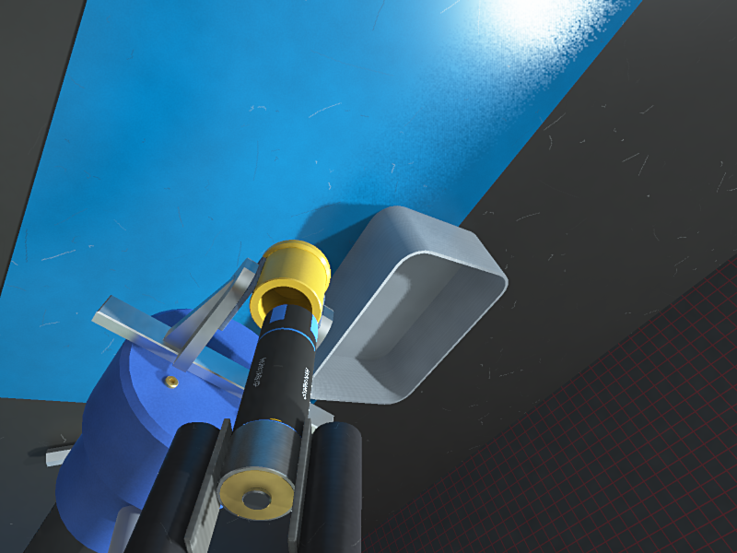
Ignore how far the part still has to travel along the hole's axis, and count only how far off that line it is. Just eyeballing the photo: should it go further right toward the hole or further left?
It should go further left.
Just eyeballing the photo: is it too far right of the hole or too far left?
It's too far right.
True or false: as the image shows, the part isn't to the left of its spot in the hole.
True
